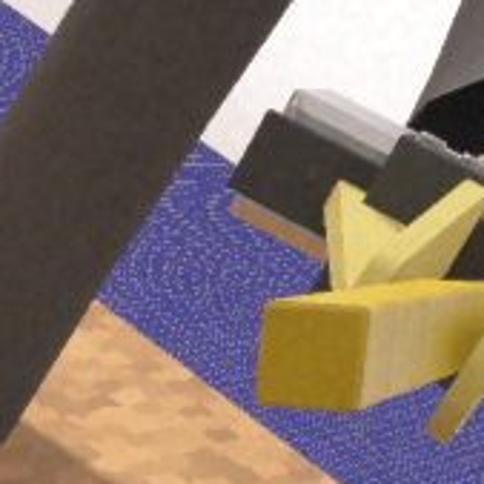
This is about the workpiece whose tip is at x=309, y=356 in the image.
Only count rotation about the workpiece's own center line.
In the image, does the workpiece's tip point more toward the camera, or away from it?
toward
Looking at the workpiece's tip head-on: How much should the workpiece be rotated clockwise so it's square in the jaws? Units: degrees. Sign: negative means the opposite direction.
24.7
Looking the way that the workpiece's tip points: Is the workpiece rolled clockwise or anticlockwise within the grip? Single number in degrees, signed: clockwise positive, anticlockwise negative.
24.7
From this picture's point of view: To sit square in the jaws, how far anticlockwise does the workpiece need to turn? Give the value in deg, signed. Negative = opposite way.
-24.7
